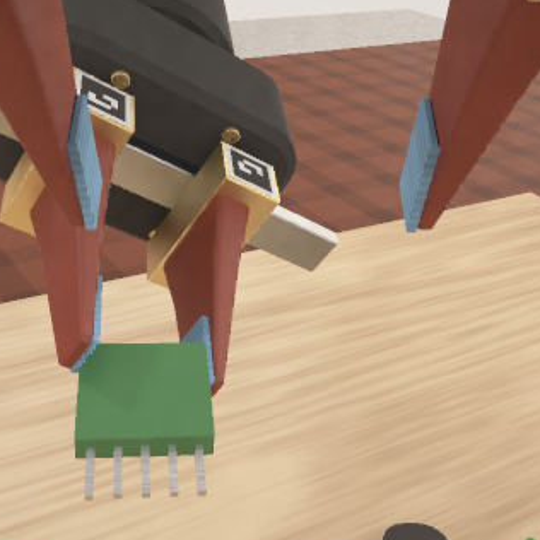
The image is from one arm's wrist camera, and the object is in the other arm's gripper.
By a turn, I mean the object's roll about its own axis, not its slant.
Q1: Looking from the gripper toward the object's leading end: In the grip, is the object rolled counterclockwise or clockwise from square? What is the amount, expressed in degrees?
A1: 28.3° clockwise
